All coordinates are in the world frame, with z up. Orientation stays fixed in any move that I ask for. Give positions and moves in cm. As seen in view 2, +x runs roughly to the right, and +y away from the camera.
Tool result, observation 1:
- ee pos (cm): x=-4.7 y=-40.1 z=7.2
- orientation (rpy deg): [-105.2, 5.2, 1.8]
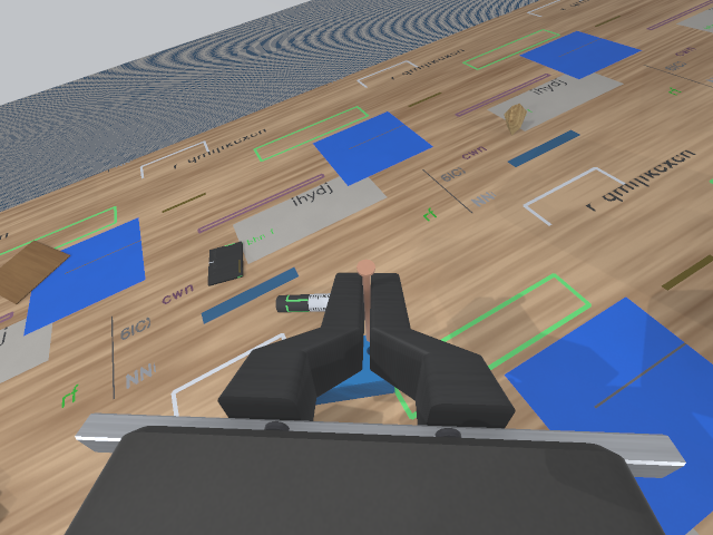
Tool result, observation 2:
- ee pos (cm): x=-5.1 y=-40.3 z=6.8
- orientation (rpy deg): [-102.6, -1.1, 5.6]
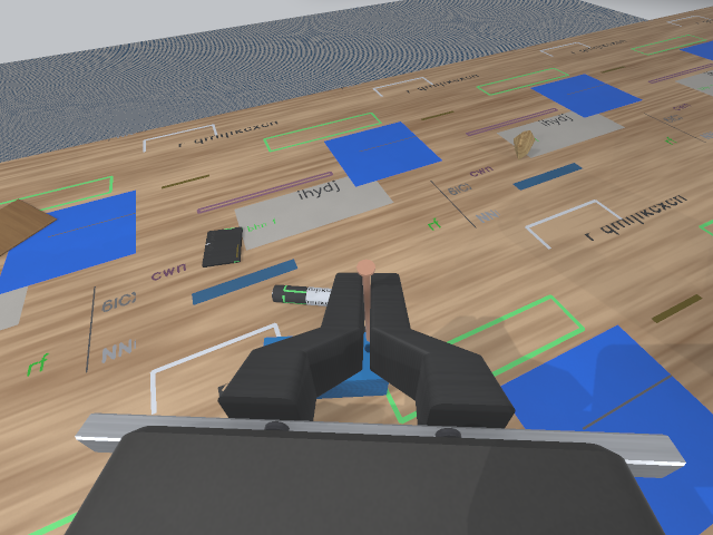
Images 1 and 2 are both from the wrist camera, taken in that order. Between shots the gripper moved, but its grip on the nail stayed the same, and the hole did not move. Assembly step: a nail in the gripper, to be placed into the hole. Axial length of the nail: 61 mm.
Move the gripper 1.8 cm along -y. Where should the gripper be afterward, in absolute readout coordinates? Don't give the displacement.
x=-5.1 y=-42.1 z=6.8
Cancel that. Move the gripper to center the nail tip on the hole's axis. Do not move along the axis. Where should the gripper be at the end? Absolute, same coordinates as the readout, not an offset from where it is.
x=-5.1 y=-40.4 z=6.8
